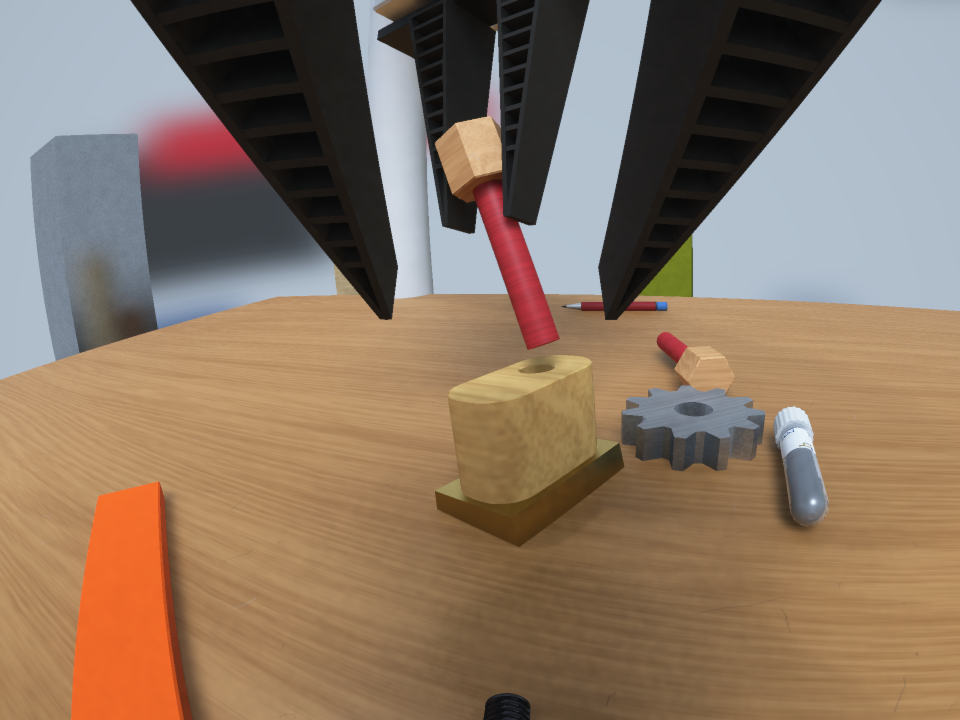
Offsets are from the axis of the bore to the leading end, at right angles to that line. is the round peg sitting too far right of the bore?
yes
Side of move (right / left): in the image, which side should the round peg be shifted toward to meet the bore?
Left
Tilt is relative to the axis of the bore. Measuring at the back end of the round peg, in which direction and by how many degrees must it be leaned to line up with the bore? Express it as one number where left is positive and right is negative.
-13°
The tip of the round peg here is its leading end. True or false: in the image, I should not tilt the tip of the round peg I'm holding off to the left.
False
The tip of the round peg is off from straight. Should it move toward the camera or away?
away
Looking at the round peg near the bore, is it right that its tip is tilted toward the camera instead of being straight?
Yes
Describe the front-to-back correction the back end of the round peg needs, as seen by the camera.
Leaning toward the camera
